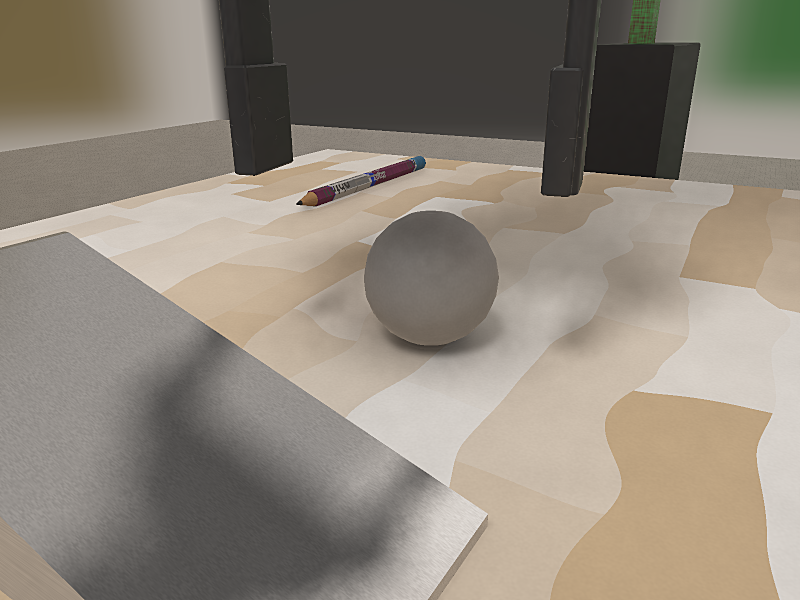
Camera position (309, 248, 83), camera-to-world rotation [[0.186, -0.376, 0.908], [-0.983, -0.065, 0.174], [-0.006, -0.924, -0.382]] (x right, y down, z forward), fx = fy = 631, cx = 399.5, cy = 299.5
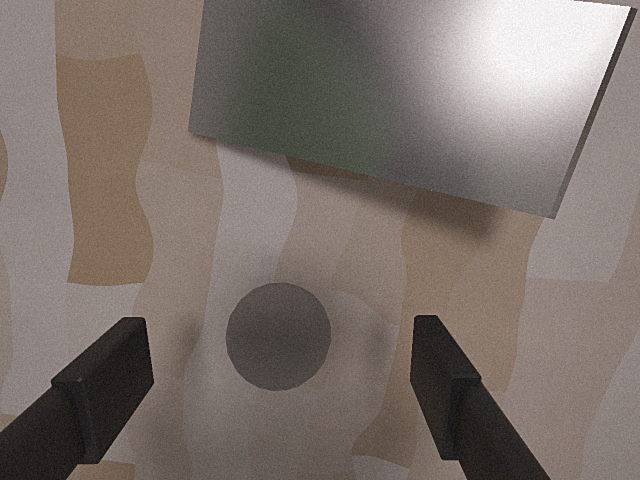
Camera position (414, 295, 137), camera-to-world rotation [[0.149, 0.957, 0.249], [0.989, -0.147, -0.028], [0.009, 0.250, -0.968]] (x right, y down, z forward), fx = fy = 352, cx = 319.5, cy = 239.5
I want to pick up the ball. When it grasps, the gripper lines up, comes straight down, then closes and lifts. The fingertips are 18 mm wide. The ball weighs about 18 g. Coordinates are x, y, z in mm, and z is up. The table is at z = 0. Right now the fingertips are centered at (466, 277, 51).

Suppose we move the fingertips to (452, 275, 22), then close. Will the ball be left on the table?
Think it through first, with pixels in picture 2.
Open fingertips: (171, 270) and (380, 269)
Their height above the table: 22 mm
Way in: clear.
The fingers overlap it by 5 mm from their tips.
They only catch its edge, so the first finger pushes it aside.
Answer: Yes
